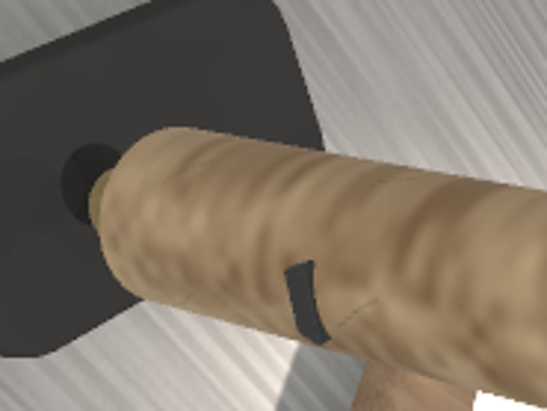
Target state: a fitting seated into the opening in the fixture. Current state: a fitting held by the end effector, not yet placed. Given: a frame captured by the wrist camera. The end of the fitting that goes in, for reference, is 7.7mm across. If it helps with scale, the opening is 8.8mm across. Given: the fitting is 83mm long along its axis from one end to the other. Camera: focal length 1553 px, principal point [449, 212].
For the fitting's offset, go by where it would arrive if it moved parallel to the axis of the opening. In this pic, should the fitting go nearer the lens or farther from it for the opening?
Farther
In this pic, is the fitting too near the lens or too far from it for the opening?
Too near
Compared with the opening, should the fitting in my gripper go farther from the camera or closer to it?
It should go farther from the camera.
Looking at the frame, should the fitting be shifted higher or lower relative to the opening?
Higher
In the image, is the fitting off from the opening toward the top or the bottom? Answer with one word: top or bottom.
bottom
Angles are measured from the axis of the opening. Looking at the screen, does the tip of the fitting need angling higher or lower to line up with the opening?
Lower
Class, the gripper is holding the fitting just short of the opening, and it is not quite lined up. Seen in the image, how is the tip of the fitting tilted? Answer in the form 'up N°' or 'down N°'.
up 9°
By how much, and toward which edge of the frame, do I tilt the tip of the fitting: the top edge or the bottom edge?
9° toward the bottom edge
